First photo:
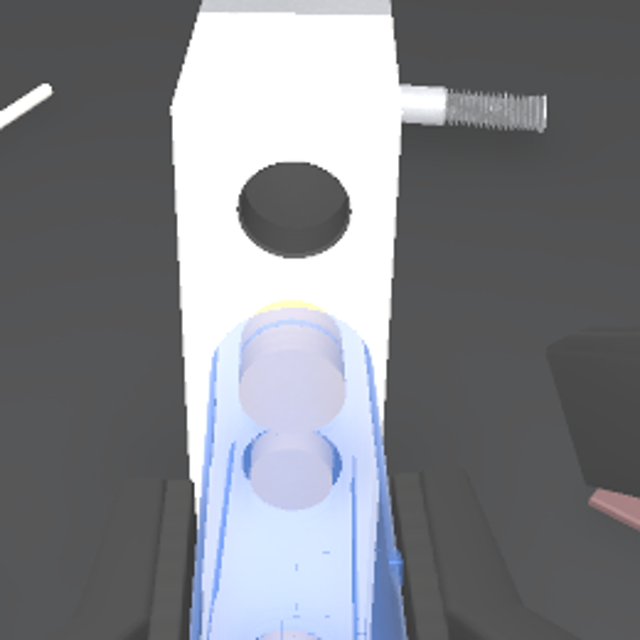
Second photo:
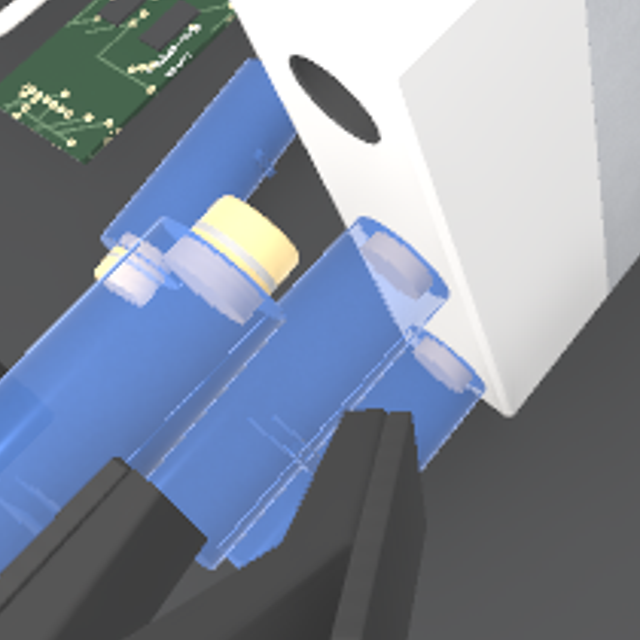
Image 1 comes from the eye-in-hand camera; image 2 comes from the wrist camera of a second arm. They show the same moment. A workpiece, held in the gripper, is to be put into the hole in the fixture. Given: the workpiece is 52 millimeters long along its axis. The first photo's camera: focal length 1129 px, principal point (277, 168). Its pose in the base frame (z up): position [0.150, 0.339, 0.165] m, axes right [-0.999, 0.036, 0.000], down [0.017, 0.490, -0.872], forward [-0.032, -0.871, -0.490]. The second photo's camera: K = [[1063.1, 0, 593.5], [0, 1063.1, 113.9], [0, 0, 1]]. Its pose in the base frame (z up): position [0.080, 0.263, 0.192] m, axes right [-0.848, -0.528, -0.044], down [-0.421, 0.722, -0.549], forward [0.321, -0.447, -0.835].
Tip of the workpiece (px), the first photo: (291, 338)
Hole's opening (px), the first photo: (294, 211)
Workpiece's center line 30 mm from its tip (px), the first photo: (295, 546)
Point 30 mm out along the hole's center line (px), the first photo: (282, 373)
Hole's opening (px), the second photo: (334, 100)
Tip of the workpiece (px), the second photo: (262, 227)
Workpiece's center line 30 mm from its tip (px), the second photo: (55, 450)
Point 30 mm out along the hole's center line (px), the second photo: (126, 301)
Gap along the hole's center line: 15 mm
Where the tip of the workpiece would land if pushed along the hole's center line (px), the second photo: (352, 138)
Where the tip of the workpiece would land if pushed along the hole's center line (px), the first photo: (295, 264)
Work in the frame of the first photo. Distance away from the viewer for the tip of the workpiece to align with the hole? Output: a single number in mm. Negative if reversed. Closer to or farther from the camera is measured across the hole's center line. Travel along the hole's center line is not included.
-8
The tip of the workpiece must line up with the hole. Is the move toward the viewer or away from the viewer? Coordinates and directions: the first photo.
Toward
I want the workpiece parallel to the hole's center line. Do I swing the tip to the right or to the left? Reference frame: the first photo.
Right
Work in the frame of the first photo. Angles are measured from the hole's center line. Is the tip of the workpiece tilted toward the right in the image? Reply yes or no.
no
